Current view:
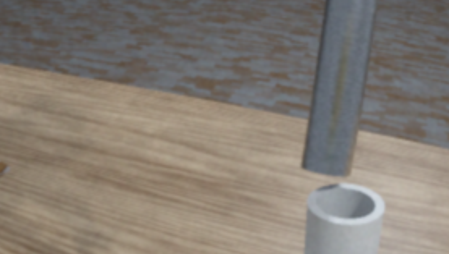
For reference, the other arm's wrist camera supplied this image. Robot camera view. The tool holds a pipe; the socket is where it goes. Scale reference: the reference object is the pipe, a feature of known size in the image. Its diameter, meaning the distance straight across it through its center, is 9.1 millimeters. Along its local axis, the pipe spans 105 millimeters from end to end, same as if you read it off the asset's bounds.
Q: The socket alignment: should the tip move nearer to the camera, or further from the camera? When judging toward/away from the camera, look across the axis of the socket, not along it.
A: Nearer
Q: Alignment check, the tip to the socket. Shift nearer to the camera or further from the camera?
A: Nearer
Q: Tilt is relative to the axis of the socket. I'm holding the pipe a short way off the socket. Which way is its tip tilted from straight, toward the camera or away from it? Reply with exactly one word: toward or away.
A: toward
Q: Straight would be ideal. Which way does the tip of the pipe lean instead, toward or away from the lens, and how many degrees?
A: Toward the lens, 19°
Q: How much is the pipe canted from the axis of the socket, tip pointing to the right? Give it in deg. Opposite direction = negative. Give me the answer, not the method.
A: -5
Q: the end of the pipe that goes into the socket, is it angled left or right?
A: left
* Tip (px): (325, 170)
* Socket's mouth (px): (346, 202)
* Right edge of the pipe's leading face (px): (350, 175)
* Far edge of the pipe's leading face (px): (325, 167)
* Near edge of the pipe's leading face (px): (325, 174)
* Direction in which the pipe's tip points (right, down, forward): [-0.14, 0.98, 0.15]
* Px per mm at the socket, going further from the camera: 3.0
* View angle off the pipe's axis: 81°
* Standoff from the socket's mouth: 0.32 cm
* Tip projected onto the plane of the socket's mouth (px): (324, 186)
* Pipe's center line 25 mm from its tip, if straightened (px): (333, 31)
